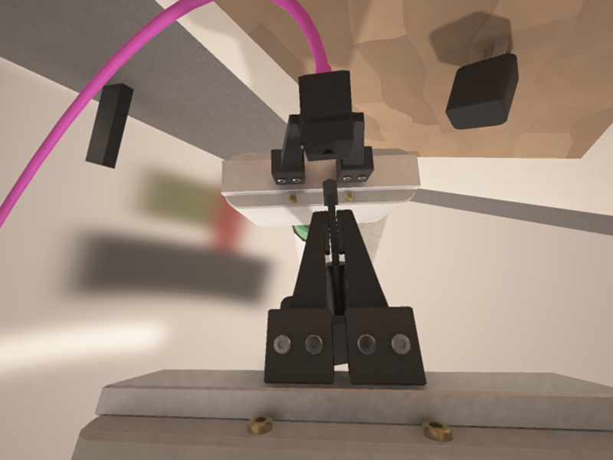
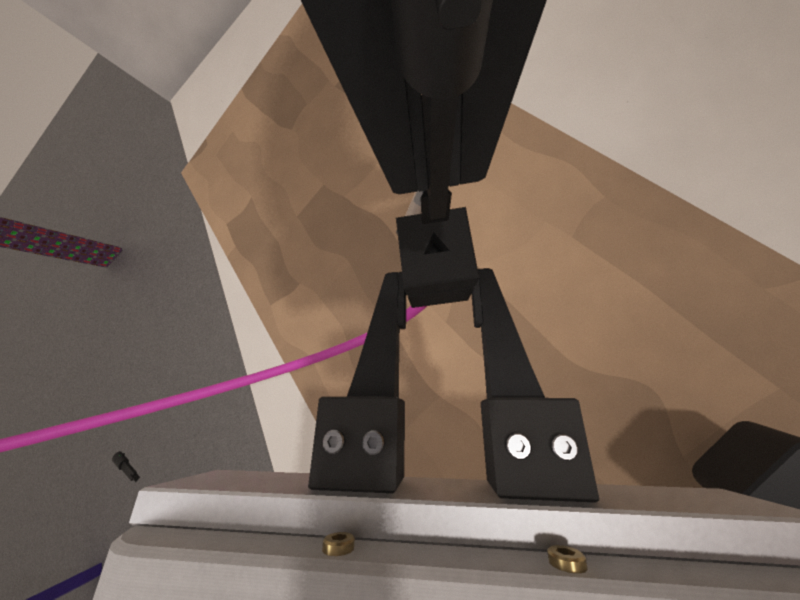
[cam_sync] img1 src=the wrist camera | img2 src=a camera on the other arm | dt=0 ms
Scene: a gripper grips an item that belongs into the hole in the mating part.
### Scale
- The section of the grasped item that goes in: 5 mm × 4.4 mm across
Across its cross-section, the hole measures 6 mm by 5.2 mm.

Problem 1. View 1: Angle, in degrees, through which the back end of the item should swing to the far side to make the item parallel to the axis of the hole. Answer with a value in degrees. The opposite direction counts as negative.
0.6
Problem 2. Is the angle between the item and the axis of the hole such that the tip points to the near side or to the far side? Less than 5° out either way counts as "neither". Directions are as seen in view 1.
neither
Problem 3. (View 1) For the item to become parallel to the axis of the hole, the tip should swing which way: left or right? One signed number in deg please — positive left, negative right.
-1.2
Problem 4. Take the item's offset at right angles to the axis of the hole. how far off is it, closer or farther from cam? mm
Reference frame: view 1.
closer, 1 mm
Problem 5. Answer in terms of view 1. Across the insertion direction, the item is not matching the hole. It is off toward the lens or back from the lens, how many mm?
Toward the lens, 1 mm.
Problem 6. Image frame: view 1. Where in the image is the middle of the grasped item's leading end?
(329, 180)
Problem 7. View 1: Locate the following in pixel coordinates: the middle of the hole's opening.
(328, 152)
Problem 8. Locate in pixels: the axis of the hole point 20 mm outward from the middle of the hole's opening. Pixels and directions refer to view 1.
(331, 208)
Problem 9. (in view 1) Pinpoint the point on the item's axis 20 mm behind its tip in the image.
(333, 237)
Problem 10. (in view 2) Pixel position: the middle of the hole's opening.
(435, 245)
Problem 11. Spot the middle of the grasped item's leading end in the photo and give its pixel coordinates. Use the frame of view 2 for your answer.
(434, 215)
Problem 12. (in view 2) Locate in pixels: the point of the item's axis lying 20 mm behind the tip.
(436, 129)
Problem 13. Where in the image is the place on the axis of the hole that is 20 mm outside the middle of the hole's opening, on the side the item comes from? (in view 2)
(435, 192)
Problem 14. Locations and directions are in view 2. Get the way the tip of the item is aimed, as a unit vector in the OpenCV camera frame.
[0.08, 0.25, 0.96]
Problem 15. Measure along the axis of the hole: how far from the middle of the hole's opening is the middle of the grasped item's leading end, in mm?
10 mm
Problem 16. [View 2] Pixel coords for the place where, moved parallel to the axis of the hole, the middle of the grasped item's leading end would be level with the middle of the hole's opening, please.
(434, 239)
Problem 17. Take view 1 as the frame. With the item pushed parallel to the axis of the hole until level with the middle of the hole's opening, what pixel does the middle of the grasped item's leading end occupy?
(327, 150)
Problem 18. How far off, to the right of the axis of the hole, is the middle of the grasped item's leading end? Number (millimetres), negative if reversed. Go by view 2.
0
